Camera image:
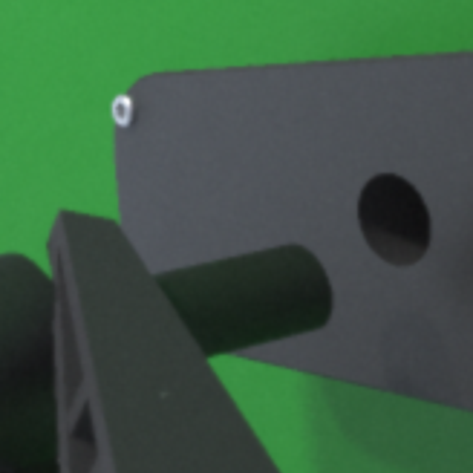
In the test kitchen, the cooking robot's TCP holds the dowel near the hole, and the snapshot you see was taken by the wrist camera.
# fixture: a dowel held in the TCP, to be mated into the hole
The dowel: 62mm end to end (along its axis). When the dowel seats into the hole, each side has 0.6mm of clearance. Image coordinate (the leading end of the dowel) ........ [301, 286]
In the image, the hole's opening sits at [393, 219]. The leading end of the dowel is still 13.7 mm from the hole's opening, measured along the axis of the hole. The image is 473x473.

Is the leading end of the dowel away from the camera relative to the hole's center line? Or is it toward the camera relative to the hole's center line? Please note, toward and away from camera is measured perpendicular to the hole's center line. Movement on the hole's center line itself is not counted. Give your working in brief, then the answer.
Tip at [301, 286], hole at [393, 219]
Gap along the axis ≈ 13.7 mm
Pushed straight in, it lands at [391, 271]
Its miss has a component of 15.1 px away from the camera
Scale that way ≈ 6.57 px/mm
Offset = 15.1 / 6.57 = 2.3 mm
So: Away

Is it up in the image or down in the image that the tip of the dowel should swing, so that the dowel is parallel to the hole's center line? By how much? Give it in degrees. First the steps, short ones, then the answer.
Tip at [301, 286]
30 mm back along its center line: [72, 342]
If it were straight, that would be at [77, 324]
The difference has a component of 17.0 px down in the image
At about 10.36 px/mm, that's 17.0 / 10.36 = 1.6 mm
Its tail end leans asin(1.6 / 30) = 3° that way, so its tip points up in the image
So: Down, 3 degrees

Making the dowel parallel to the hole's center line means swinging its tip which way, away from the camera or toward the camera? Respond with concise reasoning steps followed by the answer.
Tip at [301, 286]
30 mm back along its center line: [72, 342]
If it were straight, that would be at [77, 324]
The difference has a component of 8.9 px away from the camera
At about 5.31 px/mm, that's 8.9 / 5.31 = 1.7 mm
Its tail end leans asin(1.7 / 30) = 3° that way, so its tip points toward the camera
So: Away
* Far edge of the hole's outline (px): [359, 225]
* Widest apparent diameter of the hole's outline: 97 px
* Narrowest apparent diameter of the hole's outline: 70 px
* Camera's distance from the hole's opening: 16.3 cm
